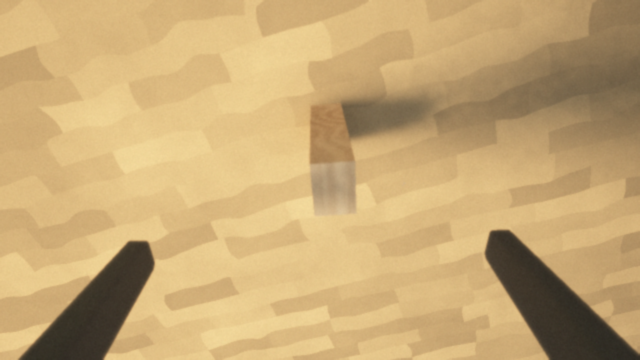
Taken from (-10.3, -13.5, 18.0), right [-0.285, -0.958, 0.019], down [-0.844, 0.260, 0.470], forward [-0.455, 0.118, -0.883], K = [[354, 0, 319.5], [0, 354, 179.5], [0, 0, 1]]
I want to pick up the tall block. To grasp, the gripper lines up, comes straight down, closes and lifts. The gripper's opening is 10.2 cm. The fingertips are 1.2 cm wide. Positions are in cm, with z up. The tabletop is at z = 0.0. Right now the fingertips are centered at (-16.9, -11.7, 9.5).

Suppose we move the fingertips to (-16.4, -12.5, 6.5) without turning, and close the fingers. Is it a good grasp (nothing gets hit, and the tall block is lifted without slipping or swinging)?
Yes
